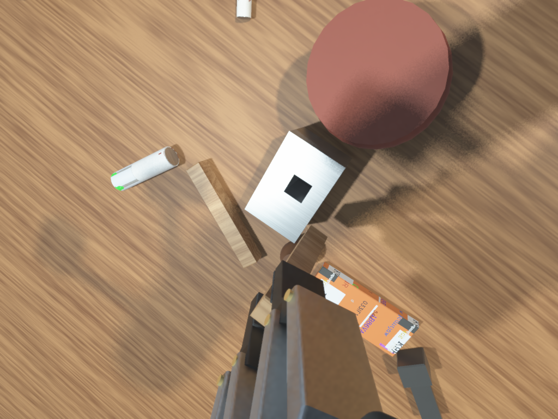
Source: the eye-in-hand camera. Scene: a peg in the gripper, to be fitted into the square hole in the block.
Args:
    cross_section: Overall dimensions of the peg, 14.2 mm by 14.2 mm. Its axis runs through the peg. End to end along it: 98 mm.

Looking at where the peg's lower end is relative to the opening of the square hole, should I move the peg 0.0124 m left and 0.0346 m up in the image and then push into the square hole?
Not yet. Twist the peg 2.0° counterclockwise, as seen from its tail end. Then make that move, and slide it straight in.
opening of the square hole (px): (297, 188)
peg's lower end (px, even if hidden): (313, 237)
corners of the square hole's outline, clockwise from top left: (294, 173), (312, 186), (301, 203), (283, 191)
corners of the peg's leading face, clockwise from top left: (311, 225), (326, 236), (316, 249), (301, 239)
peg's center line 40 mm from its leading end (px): (300, 261)
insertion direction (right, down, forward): [0.30, -0.28, 0.91]
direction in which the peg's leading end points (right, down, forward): [0.30, -0.29, 0.91]
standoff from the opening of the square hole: 0.0002 m
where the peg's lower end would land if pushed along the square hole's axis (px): (314, 237)
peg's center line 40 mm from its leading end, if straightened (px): (300, 261)
